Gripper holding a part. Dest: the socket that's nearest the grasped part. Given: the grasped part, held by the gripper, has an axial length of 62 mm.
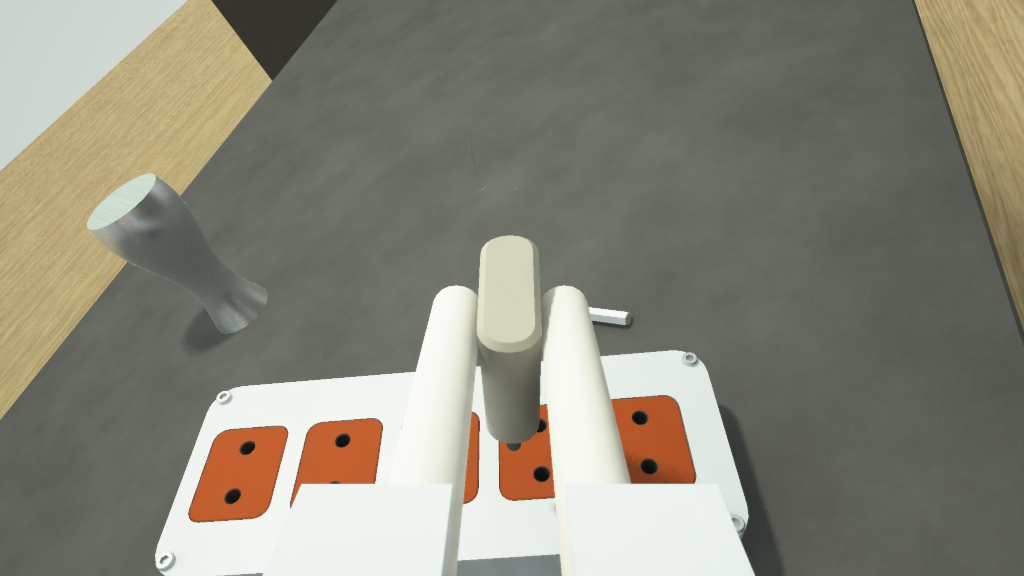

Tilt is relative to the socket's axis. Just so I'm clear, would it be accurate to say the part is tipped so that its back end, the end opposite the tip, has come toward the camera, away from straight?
Yes

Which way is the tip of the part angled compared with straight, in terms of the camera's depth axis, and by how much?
Away from the camera, 2°

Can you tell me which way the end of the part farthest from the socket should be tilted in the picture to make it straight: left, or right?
Left

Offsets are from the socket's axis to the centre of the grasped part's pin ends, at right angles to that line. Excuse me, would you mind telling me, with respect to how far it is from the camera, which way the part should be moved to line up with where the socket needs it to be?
Farther from the camera

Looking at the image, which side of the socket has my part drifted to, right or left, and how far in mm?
Left, 6.9 mm

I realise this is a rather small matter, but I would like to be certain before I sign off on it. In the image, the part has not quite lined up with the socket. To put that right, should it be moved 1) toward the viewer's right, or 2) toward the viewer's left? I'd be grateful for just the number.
1
